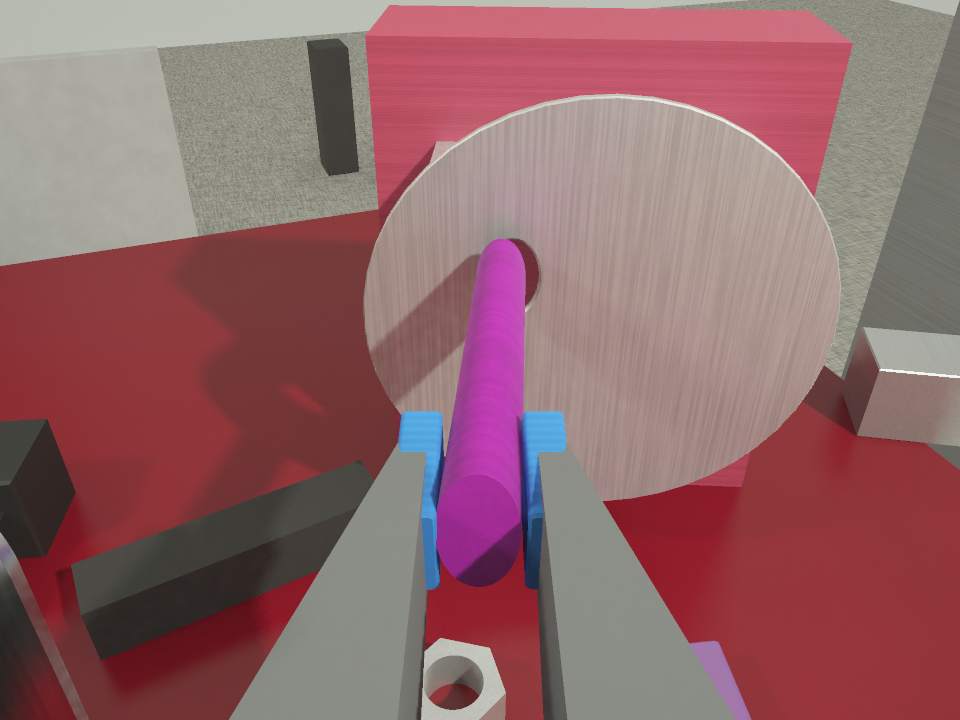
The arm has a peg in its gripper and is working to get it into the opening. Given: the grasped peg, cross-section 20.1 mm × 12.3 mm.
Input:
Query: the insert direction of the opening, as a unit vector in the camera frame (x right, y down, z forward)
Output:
[0.06, -0.56, 0.83]
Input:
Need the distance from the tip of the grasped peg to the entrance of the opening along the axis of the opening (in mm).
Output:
7.3 mm
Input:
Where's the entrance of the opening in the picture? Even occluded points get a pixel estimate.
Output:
(511, 278)
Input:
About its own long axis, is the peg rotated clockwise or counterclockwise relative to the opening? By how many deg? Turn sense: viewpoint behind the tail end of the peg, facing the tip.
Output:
0°
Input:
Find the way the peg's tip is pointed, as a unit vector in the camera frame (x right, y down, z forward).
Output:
[0.05, -0.45, 0.89]
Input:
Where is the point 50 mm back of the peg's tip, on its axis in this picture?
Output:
(492, 371)
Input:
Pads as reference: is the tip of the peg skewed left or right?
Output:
Right
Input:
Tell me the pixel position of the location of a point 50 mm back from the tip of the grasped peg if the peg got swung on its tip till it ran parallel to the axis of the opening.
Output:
(491, 397)
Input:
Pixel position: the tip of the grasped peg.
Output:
(501, 276)
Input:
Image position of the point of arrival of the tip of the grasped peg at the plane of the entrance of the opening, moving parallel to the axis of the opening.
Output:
(502, 263)
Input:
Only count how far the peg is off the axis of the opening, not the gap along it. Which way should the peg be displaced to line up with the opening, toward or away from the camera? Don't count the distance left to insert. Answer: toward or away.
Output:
away
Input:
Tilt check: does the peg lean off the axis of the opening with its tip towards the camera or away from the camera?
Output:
Away
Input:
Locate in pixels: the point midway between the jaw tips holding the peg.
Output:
(482, 447)
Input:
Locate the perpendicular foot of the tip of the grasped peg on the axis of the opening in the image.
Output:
(510, 292)
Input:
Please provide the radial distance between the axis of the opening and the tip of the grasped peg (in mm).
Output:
5.1 mm
